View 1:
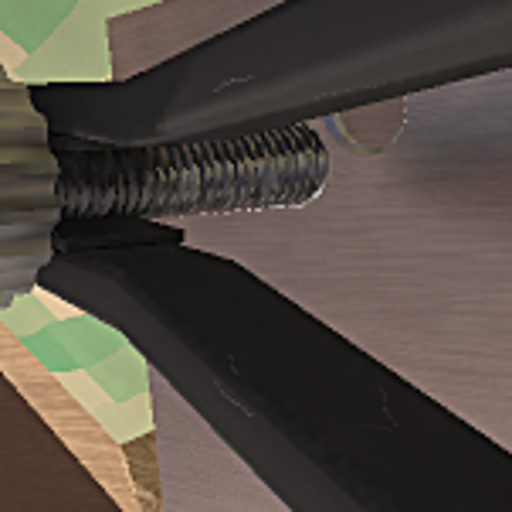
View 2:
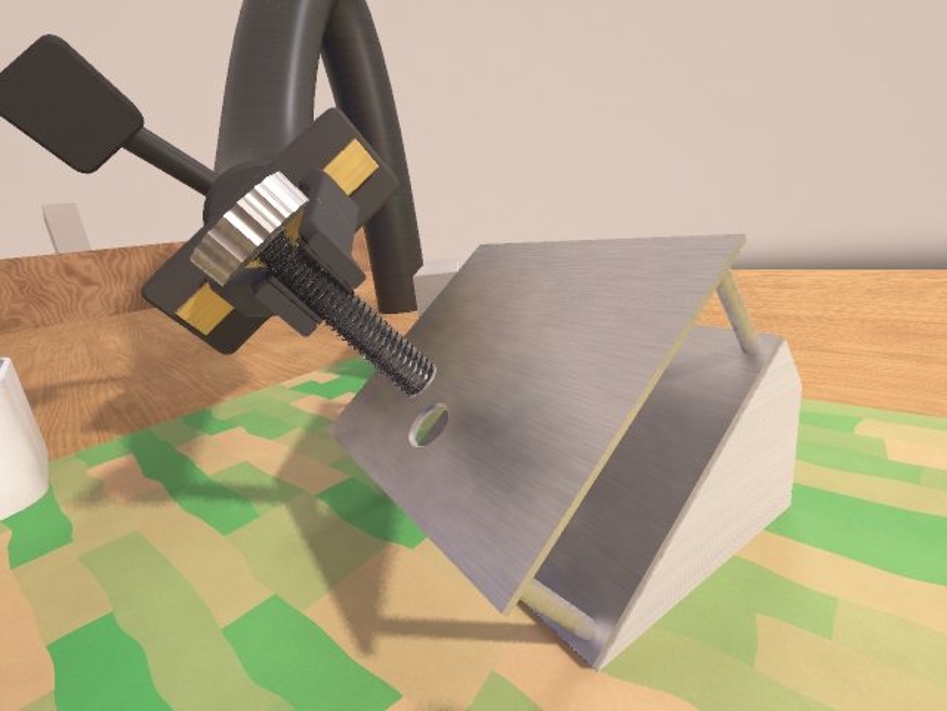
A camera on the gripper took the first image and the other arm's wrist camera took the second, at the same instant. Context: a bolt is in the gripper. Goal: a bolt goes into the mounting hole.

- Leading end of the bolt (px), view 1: (295, 162)
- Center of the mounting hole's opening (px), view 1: (360, 100)
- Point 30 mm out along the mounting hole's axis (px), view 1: (179, 105)
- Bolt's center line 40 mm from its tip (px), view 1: (66, 176)
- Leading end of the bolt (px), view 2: (422, 382)
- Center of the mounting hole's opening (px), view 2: (428, 424)
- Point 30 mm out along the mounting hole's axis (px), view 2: (355, 363)
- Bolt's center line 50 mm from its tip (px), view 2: (278, 253)
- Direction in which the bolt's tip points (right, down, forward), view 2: [0.65, 0.64, 0.40]
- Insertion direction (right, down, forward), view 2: [0.59, 0.61, 0.53]
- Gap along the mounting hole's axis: 11.5 mm
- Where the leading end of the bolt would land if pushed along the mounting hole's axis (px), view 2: (447, 404)
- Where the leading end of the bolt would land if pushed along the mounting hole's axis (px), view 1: (362, 158)

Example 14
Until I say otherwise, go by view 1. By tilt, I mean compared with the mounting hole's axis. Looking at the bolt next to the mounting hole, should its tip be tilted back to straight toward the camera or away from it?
Its tip should be tilted back toward the camera.

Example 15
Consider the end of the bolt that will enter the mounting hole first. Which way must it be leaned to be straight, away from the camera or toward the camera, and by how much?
Toward the camera, 8.7°

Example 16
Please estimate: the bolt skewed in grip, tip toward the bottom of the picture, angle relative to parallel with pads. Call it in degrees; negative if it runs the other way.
0.9

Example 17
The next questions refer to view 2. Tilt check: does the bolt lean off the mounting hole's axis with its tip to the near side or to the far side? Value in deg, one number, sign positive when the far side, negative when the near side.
-8.7
